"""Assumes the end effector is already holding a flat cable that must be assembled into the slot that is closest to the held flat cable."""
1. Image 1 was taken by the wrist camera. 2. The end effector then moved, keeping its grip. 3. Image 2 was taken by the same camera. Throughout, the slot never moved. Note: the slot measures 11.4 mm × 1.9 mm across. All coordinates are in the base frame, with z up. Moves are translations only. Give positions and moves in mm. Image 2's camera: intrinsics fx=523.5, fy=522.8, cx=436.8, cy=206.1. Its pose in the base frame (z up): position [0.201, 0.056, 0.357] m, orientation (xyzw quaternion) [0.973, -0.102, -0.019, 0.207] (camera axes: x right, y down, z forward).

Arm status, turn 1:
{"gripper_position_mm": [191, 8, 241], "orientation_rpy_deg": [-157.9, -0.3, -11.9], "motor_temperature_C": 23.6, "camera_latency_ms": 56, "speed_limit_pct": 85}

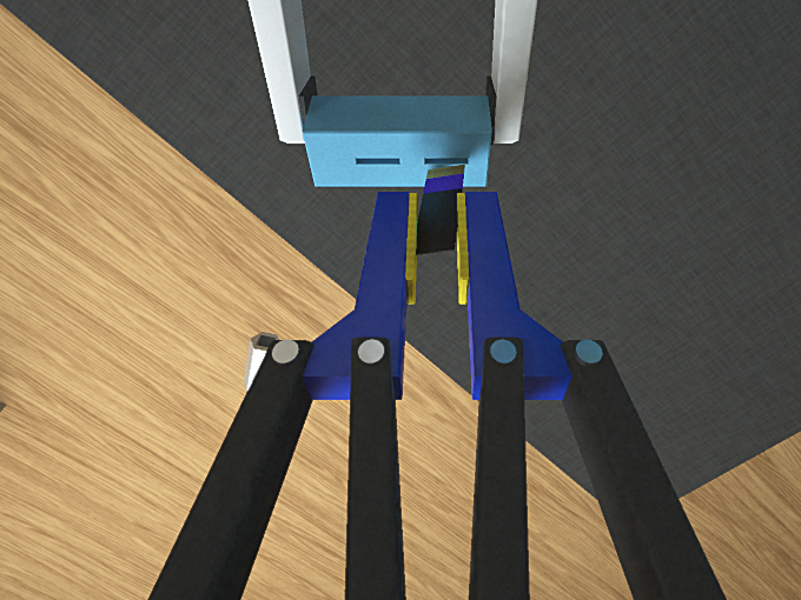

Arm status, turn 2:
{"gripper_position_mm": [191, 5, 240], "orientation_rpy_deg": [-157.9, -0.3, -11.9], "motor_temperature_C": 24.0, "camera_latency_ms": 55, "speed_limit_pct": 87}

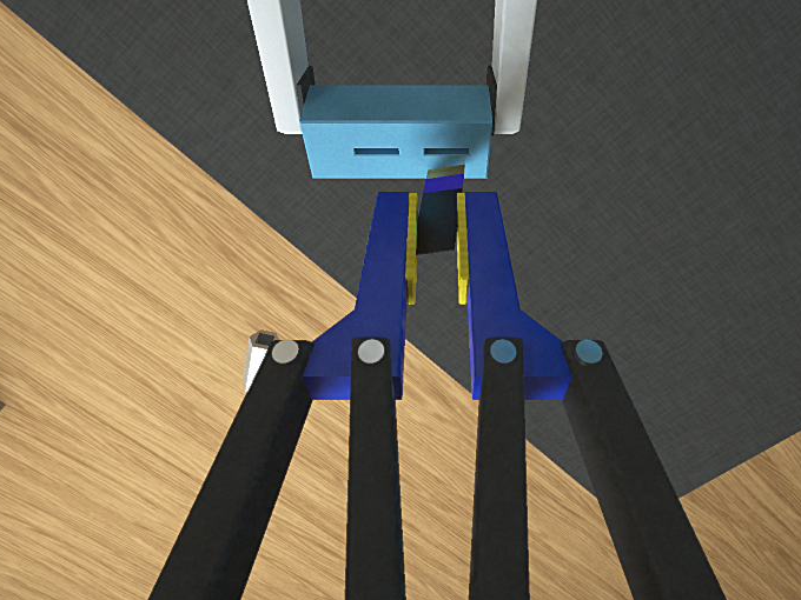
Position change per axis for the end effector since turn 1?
[0, -3, -1]
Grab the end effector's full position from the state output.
[191, 5, 240]
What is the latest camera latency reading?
55 ms
